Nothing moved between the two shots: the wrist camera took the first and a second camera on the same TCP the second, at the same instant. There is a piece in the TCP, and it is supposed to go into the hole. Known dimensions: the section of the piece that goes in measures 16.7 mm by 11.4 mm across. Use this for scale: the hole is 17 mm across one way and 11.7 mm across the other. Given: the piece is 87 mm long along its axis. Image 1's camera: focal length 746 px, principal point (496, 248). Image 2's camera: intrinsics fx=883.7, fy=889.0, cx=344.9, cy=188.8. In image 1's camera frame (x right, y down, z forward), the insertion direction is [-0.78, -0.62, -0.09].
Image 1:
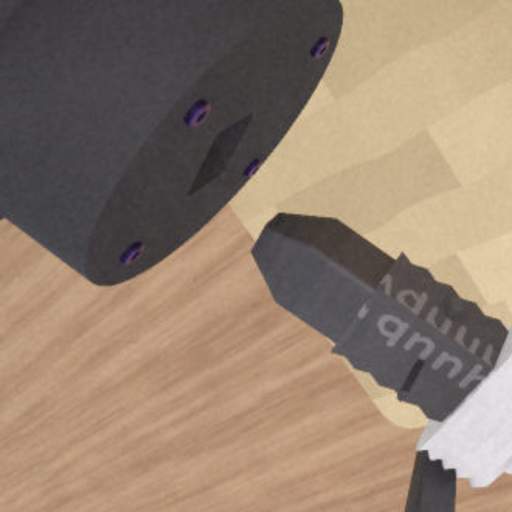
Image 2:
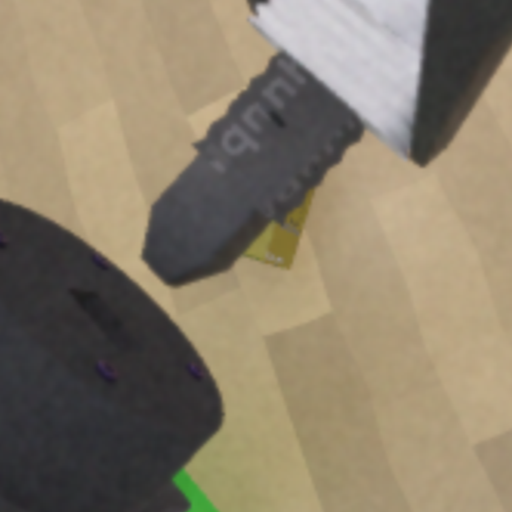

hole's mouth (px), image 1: (220, 155)
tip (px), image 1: (264, 232)
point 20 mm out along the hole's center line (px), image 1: (307, 223)
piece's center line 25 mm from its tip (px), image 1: (378, 310)
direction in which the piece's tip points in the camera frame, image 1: [-0.81, -0.58, -0.11]
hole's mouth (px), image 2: (107, 320)
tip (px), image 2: (158, 273)
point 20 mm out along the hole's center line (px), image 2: (176, 246)
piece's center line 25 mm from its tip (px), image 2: (247, 175)
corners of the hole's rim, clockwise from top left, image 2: (65, 287), (96, 292), (147, 352), (118, 351)
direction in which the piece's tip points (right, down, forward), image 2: [-0.67, 0.74, -0.02]
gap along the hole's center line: 15.3 mm
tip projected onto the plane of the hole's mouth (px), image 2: (103, 331)
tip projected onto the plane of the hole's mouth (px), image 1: (196, 179)
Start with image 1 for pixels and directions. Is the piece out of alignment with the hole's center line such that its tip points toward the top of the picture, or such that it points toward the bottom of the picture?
down
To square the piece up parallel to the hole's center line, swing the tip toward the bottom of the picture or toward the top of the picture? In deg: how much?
3° up
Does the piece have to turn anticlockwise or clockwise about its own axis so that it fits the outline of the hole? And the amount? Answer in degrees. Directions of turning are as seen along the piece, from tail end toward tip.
0°
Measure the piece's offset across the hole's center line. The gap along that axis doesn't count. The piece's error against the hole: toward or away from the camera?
Toward
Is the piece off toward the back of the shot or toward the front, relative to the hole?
Toward the front
